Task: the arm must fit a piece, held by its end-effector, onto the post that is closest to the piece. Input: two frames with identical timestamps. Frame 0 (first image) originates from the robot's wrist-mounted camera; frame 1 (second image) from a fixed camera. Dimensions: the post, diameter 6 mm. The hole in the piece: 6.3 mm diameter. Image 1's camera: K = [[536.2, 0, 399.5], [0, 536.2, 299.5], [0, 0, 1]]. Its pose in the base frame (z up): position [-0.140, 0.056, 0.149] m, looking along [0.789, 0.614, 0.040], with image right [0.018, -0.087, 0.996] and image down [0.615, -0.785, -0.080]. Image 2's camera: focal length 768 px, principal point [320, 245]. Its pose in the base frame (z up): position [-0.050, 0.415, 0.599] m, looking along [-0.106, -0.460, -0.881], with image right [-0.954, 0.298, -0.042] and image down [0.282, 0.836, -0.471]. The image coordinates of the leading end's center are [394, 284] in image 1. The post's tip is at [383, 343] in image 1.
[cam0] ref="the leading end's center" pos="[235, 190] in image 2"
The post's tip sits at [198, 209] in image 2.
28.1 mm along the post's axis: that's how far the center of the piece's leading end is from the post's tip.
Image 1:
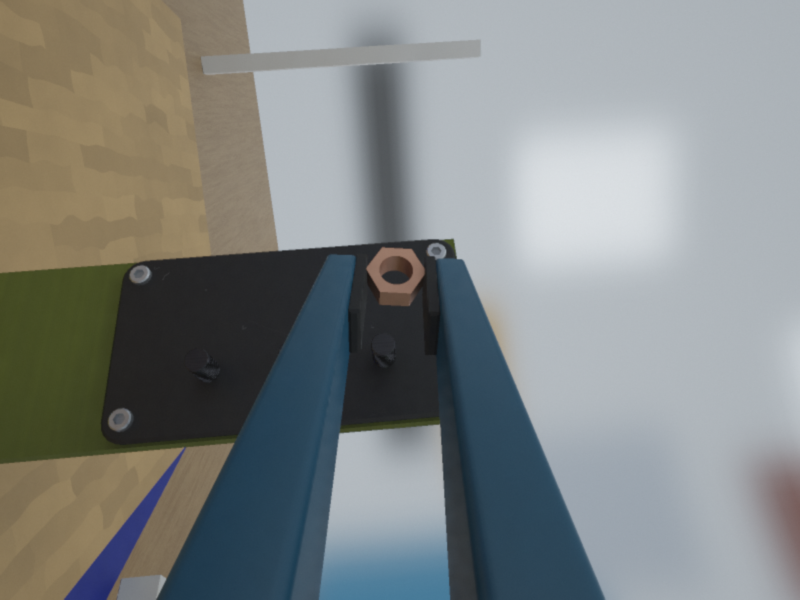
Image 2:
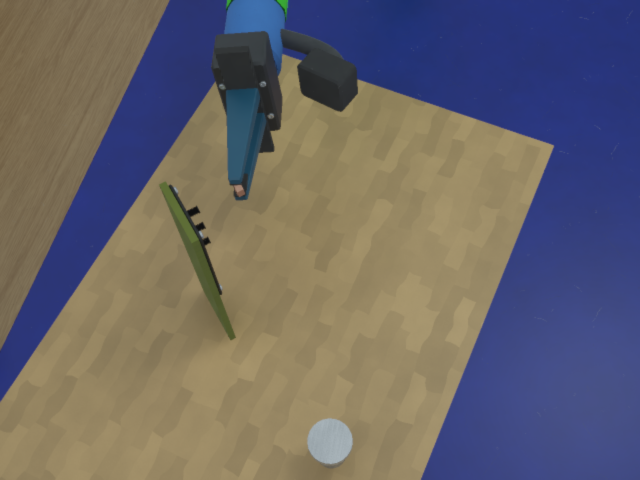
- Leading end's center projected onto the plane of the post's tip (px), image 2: [198, 208]
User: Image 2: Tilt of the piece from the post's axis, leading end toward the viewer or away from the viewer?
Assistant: Away
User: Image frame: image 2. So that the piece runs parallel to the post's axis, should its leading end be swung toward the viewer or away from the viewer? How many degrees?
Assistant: Toward, 5°
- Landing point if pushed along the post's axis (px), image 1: [395, 338]
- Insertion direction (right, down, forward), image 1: [0.00, 0.43, 0.90]
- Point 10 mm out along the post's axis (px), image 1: [381, 327]
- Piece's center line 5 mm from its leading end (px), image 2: [241, 187]
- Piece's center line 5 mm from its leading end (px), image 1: [396, 270]
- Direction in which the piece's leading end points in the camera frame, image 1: [-0.07, 0.48, 0.87]
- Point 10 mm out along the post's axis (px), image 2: [211, 202]
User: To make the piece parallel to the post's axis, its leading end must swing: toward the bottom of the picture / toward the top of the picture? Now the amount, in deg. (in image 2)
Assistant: 0°
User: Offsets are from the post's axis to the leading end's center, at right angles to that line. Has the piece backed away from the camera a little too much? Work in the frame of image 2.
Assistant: No
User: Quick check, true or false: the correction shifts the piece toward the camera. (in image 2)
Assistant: False
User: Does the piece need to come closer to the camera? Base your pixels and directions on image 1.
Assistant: Yes.
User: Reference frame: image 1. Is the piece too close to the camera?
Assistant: No.
